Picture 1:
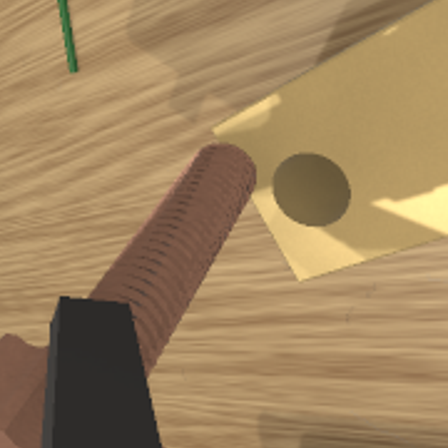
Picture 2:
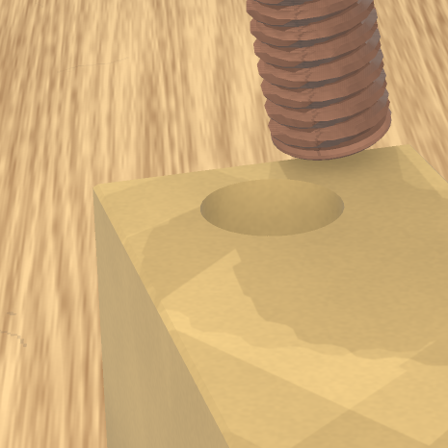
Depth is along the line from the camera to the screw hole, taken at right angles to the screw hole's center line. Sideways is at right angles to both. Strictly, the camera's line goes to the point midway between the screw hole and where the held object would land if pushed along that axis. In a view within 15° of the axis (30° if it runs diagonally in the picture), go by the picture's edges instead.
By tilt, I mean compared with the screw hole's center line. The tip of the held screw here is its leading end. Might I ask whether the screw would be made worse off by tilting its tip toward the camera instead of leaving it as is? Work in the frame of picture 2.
No
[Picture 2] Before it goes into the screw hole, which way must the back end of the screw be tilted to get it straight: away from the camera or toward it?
The back end must be tilted 9° away from the camera.
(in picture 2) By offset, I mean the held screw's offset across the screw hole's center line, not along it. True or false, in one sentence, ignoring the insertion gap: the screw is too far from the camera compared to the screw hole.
True, it is too far from the camera.
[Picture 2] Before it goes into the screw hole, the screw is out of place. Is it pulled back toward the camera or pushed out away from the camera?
Pushed out
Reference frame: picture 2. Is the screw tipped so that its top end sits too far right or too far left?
left
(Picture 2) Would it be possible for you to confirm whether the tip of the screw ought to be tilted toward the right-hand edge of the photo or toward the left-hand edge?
It ought to be tilted toward the left-hand edge.
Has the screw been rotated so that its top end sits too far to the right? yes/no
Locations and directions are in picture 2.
no
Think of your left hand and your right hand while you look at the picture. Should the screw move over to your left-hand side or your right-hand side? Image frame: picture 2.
It should move over to the left-hand side.
